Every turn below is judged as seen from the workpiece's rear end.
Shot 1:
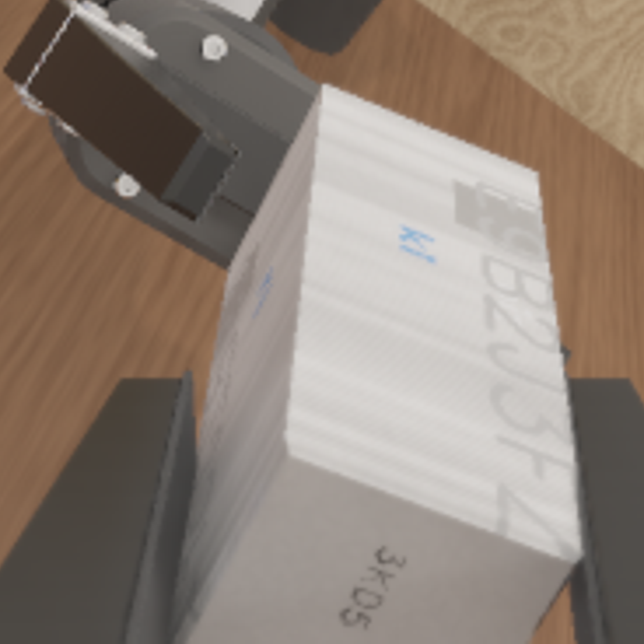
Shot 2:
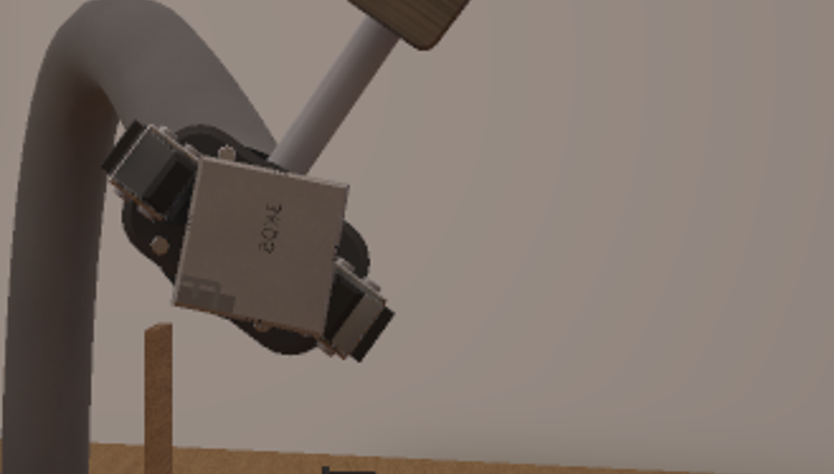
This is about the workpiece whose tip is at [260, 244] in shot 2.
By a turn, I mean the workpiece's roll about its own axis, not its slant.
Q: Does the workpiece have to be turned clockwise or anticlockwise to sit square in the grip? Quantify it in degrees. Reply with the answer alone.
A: 25.4° anticlockwise
